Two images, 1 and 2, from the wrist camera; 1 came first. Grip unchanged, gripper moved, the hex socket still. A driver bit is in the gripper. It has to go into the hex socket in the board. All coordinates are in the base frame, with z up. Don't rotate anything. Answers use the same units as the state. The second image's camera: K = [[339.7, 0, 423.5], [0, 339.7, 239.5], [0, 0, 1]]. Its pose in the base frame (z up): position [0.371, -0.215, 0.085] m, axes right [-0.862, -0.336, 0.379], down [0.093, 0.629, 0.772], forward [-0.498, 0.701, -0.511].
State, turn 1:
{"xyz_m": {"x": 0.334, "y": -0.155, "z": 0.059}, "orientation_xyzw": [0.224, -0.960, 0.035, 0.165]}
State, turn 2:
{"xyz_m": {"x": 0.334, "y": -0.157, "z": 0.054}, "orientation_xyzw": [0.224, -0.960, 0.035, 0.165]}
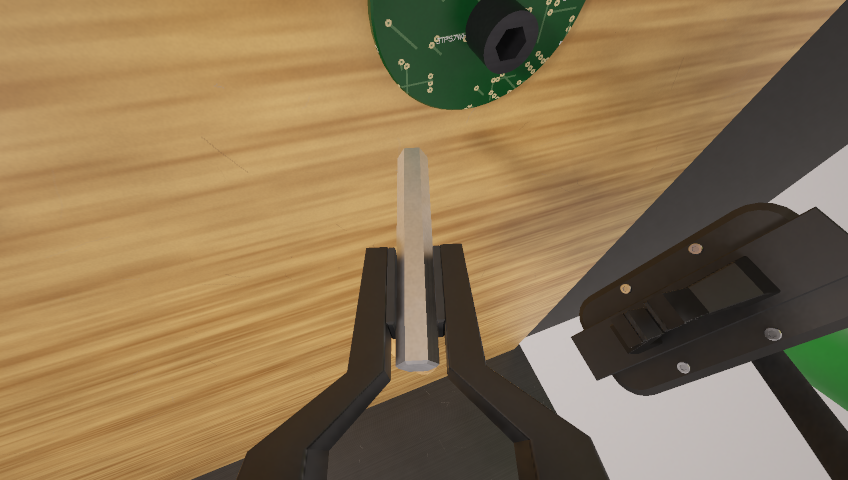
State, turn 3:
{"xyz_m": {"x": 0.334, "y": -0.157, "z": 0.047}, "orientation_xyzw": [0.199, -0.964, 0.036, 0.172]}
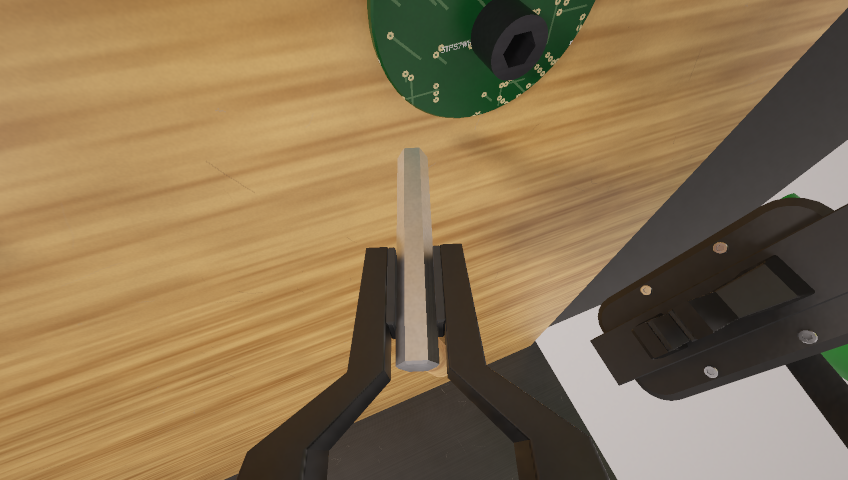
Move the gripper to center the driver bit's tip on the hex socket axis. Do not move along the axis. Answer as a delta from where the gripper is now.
{"x": -0.020, "y": -0.032, "z": 0.000}
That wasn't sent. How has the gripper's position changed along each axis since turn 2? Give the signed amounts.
{"x": 0.000, "y": 0.000, "z": -0.007}
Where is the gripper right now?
{"x": 0.334, "y": -0.157, "z": 0.047}
